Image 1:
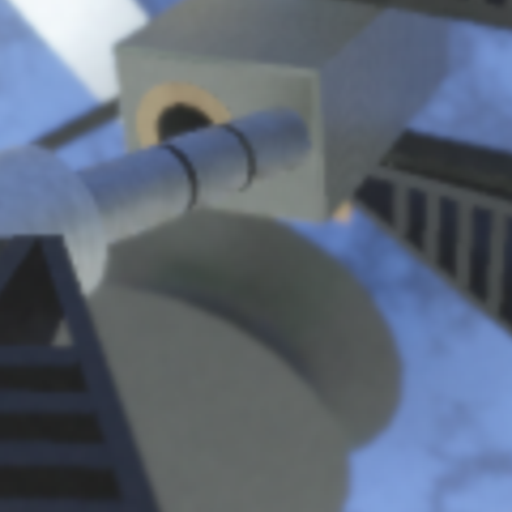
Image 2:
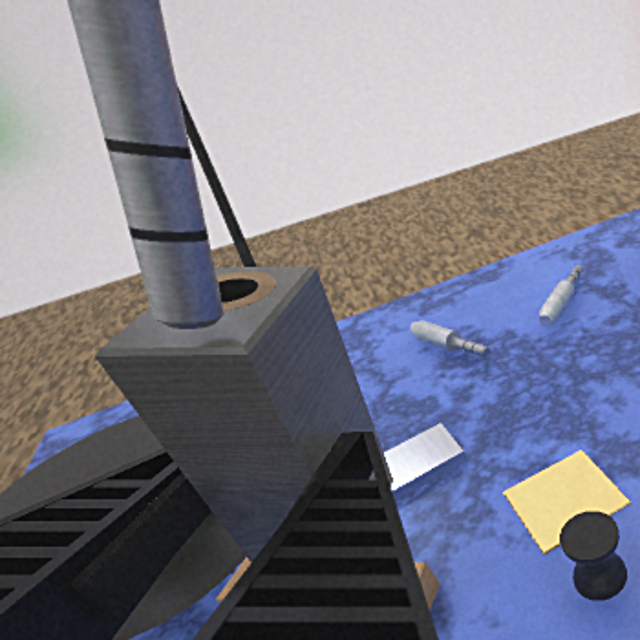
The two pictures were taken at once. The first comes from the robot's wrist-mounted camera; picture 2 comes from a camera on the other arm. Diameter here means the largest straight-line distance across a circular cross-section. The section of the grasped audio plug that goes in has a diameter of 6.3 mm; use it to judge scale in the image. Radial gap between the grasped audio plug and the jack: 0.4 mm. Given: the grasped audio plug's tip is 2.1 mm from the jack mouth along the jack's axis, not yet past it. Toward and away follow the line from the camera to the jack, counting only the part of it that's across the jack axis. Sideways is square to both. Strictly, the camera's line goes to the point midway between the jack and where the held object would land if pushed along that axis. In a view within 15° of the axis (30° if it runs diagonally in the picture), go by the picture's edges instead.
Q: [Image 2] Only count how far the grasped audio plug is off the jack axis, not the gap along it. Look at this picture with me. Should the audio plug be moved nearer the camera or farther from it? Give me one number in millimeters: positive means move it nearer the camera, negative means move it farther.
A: -11.2 mm

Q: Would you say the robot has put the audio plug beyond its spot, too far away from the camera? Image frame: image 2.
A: No

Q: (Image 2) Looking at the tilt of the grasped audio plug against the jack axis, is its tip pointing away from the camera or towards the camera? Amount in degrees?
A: 8° towards

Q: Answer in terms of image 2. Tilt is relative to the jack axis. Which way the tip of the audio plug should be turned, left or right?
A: It should be turned to the right.

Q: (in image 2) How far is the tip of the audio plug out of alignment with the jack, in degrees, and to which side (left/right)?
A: 14 degrees, left
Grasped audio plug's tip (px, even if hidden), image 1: (290, 135)
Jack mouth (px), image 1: (188, 135)
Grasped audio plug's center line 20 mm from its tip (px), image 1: (140, 190)
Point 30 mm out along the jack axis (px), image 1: (15, 280)
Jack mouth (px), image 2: (228, 290)
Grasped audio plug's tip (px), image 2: (191, 323)
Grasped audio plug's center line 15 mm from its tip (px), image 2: (155, 171)
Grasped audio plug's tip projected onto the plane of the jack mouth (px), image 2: (201, 339)
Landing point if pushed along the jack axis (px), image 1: (298, 127)

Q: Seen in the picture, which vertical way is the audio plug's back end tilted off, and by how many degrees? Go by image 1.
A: Up, 15°

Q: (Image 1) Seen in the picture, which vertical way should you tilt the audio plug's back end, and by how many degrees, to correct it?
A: Down, 15°
